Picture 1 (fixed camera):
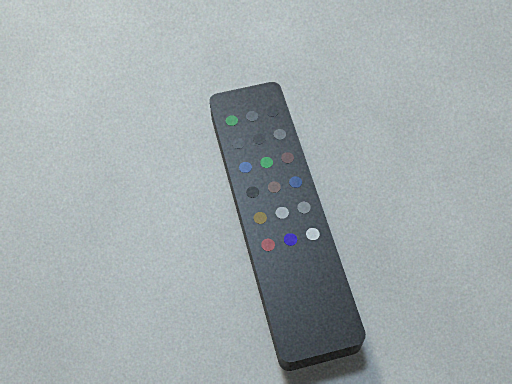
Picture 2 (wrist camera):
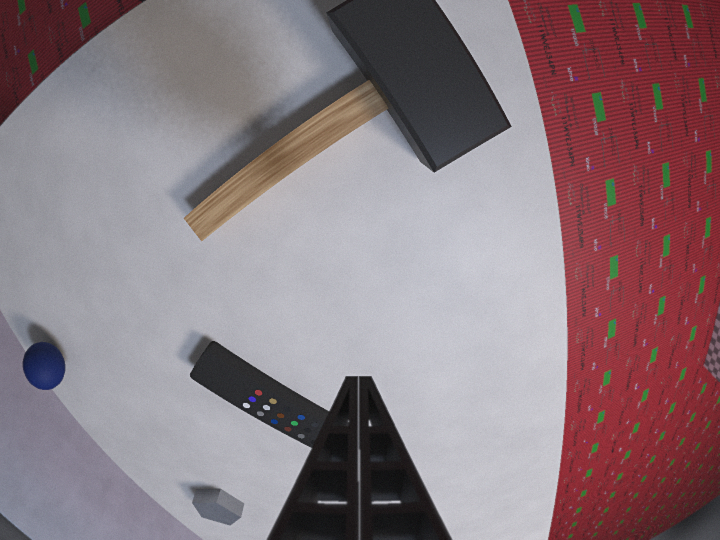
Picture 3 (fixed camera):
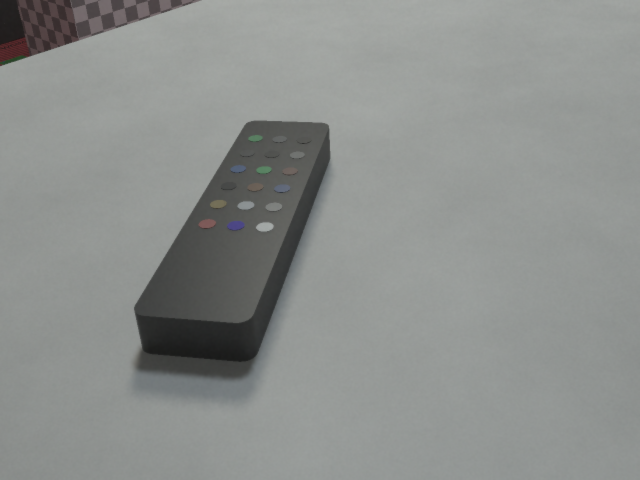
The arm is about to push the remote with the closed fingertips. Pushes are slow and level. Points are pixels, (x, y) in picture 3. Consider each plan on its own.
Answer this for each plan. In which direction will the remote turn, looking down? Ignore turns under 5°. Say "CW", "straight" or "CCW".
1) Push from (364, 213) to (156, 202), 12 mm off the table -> CCW
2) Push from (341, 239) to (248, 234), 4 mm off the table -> CW
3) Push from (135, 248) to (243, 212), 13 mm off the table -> CCW
